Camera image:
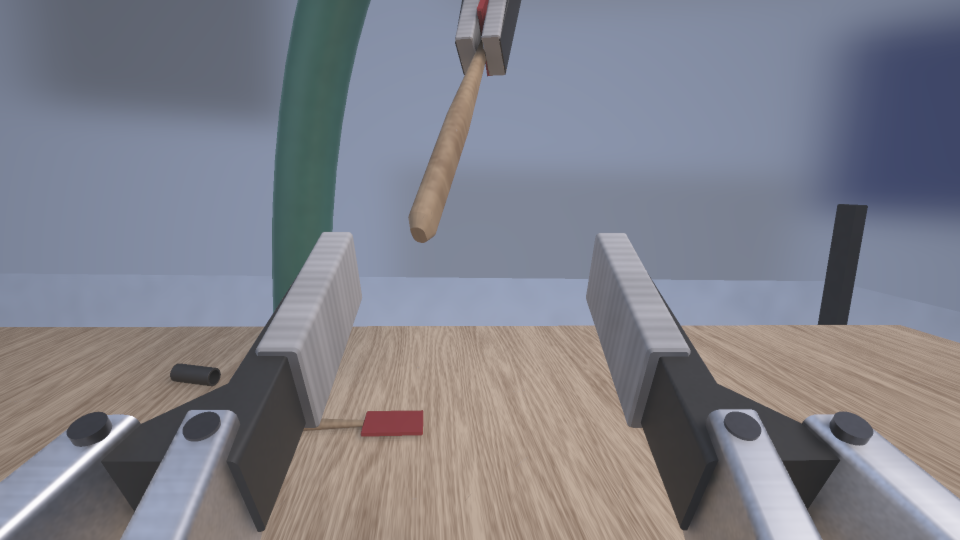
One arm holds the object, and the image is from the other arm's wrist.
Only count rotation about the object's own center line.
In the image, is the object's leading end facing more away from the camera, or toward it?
toward
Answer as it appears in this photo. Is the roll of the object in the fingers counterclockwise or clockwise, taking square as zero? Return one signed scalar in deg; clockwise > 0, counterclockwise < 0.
0
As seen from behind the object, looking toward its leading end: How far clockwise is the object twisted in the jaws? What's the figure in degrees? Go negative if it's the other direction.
0
